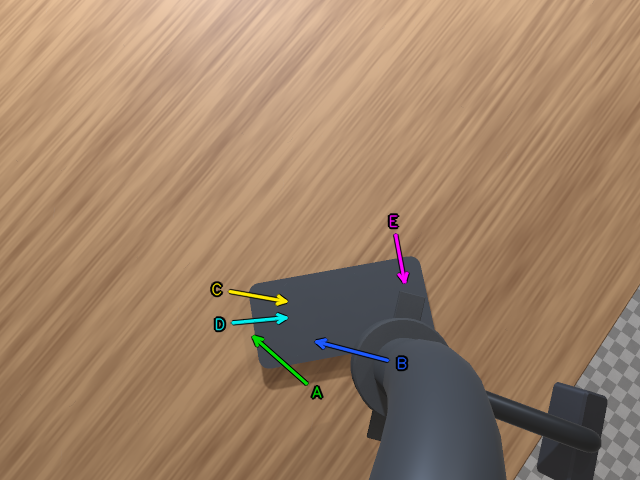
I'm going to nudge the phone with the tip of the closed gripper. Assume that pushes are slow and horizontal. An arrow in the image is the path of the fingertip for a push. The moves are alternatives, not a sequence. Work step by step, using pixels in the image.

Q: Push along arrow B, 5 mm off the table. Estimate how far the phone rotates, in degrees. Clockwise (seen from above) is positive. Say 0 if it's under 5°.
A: Center of mass: (340, 311)
Path: (387, 360) to (316, 341)
Looking along the push, its line passes 32 mm left of the center of mass.
Pushing on the left turns it clockwise.
Answer: 11

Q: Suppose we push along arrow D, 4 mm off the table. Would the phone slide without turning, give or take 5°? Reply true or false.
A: Center of mass: (340, 311)
Path: (233, 322) to (285, 317)
Looking along the push, its line passes 1 mm right of the center of mass.
That leaves almost no lever to turn it.
Answer: true

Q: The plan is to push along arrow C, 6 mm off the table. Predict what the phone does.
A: Center of mass: (340, 311)
Path: (230, 291) to (285, 301)
The line of the push goes through the center of mass.
That leaves almost no lever to turn it.
Answer: It slides along with almost no turn.
